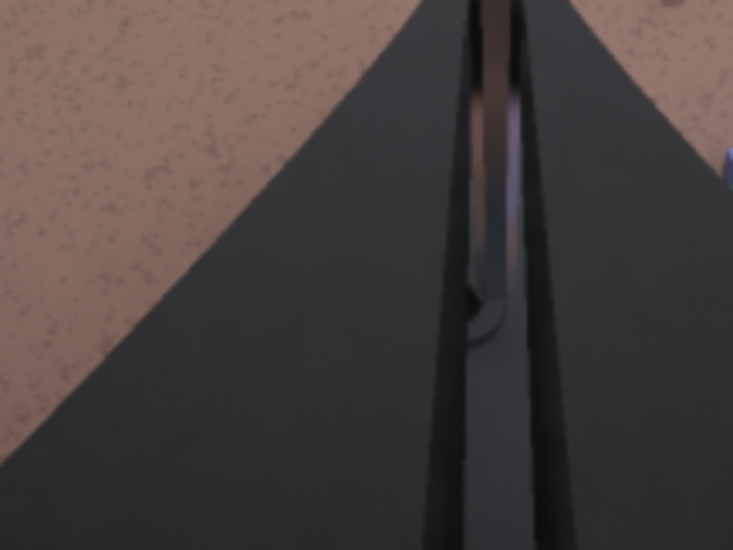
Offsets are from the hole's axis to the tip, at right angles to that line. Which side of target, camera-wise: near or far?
Near.
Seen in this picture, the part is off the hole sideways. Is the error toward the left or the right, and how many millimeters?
Toward the right, 4 mm
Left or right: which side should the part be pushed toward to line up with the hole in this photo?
left
